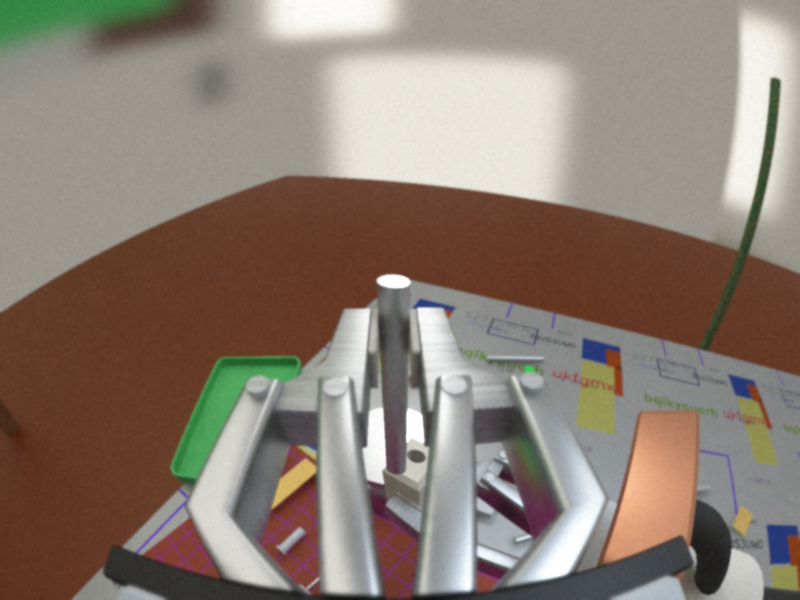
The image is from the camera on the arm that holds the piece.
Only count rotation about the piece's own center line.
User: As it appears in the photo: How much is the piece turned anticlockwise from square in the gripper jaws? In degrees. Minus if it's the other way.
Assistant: -17

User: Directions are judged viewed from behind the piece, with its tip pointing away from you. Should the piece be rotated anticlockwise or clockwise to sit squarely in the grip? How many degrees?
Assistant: 17° anticlockwise

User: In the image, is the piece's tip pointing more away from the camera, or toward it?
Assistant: Away

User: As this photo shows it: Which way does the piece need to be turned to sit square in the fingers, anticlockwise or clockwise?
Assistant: Anticlockwise

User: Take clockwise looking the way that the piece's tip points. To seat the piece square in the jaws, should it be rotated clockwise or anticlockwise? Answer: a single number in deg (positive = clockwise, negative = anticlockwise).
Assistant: -17
